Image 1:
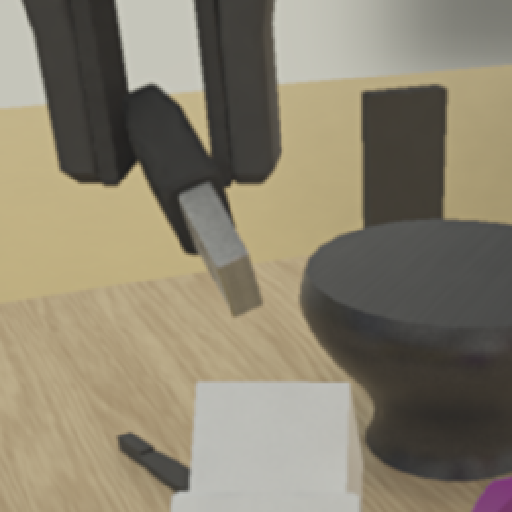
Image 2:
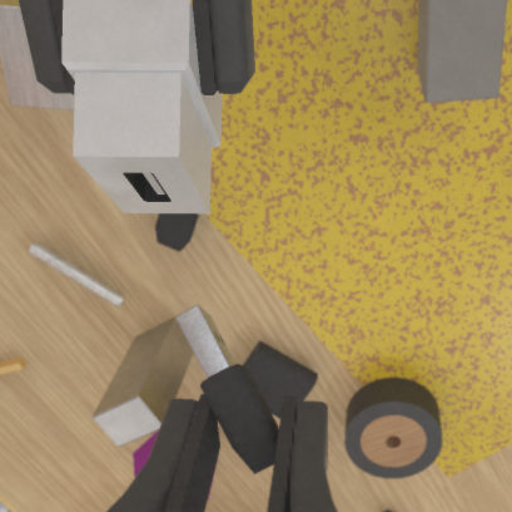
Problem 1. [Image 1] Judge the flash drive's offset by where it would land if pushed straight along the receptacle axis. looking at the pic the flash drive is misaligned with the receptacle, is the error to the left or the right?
to the left

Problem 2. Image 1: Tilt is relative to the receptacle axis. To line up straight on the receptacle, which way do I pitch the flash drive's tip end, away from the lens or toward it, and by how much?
Away from the lens, 8.4°

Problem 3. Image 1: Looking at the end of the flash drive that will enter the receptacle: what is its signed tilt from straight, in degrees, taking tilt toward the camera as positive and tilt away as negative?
8.4°

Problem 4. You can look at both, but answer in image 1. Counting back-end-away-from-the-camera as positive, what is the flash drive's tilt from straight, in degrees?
8.4 degrees

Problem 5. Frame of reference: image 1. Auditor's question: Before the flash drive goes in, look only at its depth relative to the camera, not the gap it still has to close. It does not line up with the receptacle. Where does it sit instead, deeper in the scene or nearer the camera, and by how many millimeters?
Deeper in the scene, 6 mm

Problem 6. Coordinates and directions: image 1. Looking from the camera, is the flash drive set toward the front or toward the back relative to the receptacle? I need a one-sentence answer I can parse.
It is set toward the back.

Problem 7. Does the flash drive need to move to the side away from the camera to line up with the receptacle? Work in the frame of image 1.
No

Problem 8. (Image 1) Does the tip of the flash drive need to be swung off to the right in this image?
No.

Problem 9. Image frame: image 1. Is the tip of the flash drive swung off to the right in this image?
Yes.

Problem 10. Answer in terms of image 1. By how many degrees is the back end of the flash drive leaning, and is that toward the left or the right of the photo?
27.3°, toward the left.
